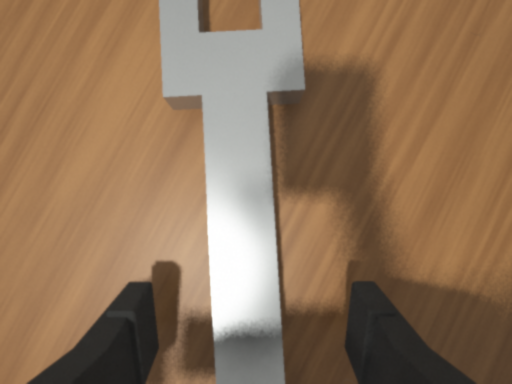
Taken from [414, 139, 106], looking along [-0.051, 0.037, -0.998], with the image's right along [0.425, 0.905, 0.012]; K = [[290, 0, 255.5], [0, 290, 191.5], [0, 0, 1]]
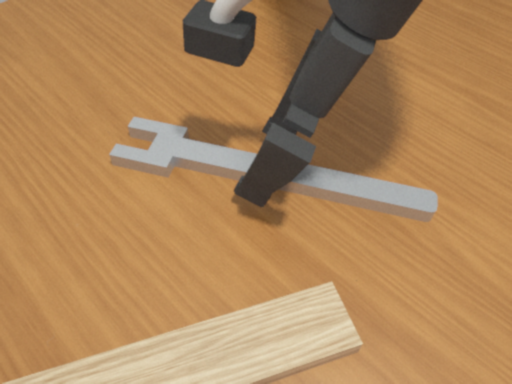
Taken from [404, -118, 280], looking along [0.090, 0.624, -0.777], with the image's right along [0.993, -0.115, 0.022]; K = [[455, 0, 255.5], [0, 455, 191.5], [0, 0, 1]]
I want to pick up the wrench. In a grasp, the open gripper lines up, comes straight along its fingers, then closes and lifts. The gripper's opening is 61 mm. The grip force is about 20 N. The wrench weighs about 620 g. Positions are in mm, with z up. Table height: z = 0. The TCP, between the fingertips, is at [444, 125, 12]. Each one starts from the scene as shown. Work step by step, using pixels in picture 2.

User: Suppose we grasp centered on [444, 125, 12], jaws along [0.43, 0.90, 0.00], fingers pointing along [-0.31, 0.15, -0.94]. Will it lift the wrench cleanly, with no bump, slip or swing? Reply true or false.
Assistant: Open fingertips: [251, 192] and [275, 139]
Their height above the table: 12 mm
Way in: clear.
The fingers overlap it by 5 mm from their tips.
Width at the pads: 21 mm
Once gripped, the pads press on it about 5° from head-on.
Weight: about 620 g
Center of mass: [256, 169]
The pads can hold that.
Answer: true

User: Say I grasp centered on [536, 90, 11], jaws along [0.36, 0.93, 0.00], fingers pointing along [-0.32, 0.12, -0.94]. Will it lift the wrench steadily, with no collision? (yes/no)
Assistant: Open fingertips: [384, 220] and [389, 161]
Their height above the table: 11 mm
Way in: clear.
The fingers overlap it by 6 mm from their tips.
Width at the pads: 21 mm
Once gripped, the pads press on it head-on.
Weight: about 620 g
Center of mass: [256, 169]
That's more twist than the pads can resist.
Answer: no

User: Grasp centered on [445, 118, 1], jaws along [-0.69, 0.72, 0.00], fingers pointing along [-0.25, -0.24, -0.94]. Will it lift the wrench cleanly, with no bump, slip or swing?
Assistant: Open fingertips: [236, 161] and [295, 198]
Their height above the table: 1 mm
Way in: a finger hits the wrench at [310, 177].
Answer: No.
